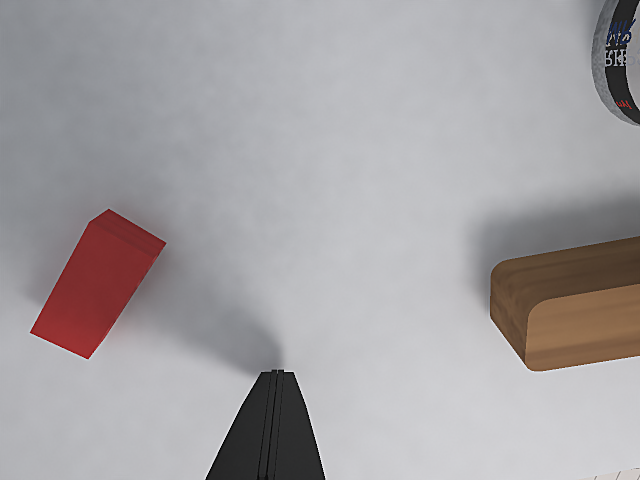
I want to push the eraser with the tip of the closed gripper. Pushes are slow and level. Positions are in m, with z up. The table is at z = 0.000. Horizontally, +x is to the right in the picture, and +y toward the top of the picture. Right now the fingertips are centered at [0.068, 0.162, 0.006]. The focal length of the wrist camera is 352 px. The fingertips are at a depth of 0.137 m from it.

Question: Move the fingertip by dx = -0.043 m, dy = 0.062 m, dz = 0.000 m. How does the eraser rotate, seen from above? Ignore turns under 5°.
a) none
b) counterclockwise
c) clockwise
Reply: b

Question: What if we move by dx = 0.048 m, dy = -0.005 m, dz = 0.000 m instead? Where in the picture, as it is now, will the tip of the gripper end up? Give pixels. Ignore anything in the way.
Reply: [399, 390]

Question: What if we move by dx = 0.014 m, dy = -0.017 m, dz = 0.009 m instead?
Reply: [314, 432]

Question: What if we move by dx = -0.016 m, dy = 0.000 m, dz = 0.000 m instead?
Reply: [236, 384]

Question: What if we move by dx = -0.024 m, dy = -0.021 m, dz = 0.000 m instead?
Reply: [222, 421]
